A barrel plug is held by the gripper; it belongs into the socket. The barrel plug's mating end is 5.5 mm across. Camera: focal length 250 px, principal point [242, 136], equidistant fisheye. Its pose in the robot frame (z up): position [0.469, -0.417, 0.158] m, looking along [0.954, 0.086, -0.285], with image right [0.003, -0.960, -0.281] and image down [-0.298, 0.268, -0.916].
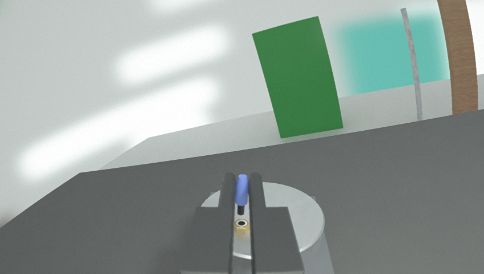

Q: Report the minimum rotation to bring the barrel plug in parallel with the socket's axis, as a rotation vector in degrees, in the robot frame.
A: [-3, 0, 0]
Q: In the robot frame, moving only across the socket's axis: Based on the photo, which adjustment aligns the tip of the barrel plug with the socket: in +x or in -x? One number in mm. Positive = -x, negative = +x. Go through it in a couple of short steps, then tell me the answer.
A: Move right ≈ 0.7 mm, along [0.01, -0.96, -0.28]
Move away from the camera ≈ -1.5 mm, along [1.00, 0.00, 0.03]
x: 0.7 × 0.01 + -1.5 × 1.0 = -1.5 mm
=> +1.5
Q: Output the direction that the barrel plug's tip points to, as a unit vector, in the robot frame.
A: [0.03, 0.33, -0.94]
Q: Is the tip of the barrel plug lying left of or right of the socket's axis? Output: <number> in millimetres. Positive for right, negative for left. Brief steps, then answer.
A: Tip at [240, 214], socket at [241, 223]
Gap along the axis ≈ 8.0 mm
Pushed straight in, it lands at [240, 222]
Its miss has a component of 0.9 px left
Scale that way ≈ 1.29 px/mm
Offset = 0.9 / 1.29 = 0.7 mm
=> -0.7
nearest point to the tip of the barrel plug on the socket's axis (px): [241, 215]
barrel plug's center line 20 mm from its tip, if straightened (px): [240, 192]
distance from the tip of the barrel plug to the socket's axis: 1.6 mm
